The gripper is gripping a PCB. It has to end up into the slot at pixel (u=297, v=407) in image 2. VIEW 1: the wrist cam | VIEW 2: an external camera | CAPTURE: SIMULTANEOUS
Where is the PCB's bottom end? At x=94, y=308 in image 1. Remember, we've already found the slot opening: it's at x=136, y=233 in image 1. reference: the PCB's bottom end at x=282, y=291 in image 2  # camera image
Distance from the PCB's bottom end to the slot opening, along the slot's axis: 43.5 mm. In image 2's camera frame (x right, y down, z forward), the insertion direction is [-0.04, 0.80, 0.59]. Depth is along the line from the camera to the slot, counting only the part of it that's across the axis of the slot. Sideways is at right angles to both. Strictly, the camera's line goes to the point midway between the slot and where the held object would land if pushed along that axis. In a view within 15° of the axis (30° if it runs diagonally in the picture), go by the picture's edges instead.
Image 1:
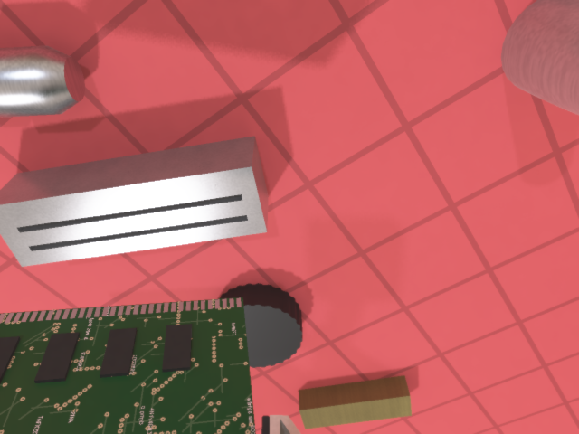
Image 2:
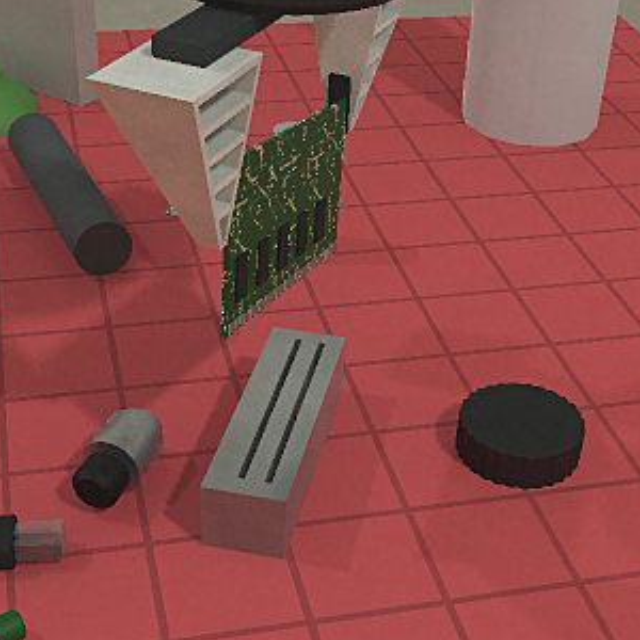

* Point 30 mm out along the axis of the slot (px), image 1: x=111, y=291
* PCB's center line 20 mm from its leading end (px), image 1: x=76, y=368
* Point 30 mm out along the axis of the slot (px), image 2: x=299, y=333
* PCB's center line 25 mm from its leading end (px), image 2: x=287, y=217
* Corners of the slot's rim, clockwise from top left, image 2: x=318, y=344, x=324, y=345, x=272, y=481, x=265, y=479
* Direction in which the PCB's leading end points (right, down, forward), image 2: [-0.07, 0.87, 0.48]
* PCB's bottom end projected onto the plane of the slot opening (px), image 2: x=280, y=400
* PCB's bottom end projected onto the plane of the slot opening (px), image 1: x=136, y=218
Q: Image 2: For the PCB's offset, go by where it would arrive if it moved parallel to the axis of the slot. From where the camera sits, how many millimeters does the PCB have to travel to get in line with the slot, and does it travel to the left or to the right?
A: 6 mm, to the right
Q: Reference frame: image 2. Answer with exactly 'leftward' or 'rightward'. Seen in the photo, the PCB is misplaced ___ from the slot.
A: leftward
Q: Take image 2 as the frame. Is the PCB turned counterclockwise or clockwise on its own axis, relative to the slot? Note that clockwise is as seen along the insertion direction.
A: Clockwise
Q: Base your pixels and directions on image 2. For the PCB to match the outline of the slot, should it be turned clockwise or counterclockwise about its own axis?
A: Counterclockwise
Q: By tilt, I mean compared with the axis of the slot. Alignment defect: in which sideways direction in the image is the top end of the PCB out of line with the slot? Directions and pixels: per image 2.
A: Right
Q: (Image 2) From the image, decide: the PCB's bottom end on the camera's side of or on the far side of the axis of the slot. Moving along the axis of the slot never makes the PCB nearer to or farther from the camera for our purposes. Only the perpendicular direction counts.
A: Far side
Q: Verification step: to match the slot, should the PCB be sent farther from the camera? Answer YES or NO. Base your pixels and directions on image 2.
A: NO
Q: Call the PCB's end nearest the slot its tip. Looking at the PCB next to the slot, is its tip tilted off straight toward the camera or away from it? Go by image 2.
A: Its tip is tilted off toward the camera.
